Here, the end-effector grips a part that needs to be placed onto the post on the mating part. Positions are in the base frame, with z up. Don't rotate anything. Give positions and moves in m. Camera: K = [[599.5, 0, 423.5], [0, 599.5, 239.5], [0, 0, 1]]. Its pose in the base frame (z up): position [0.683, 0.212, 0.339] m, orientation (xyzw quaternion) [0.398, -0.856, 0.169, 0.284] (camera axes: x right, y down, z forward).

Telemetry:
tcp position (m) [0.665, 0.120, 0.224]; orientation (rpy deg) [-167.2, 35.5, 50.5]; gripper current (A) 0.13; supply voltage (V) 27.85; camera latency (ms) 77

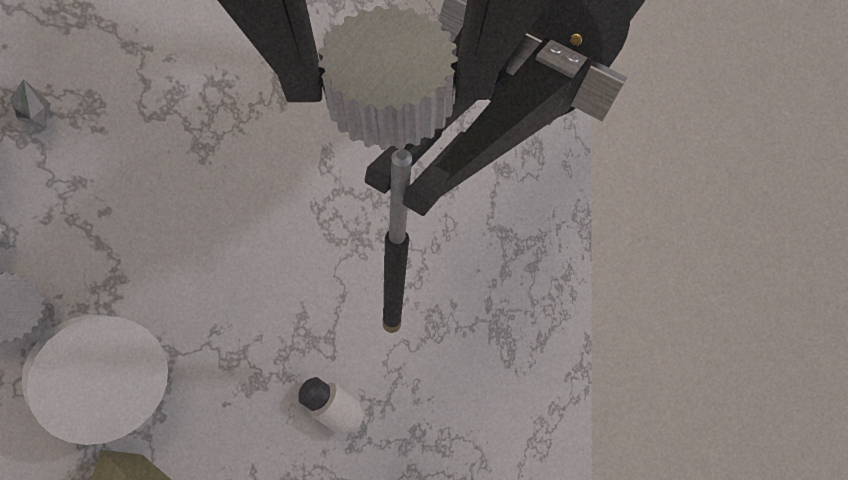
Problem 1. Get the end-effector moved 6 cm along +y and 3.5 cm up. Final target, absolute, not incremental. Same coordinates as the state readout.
[0.665, 0.180, 0.259]
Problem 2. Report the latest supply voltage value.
27.85 V
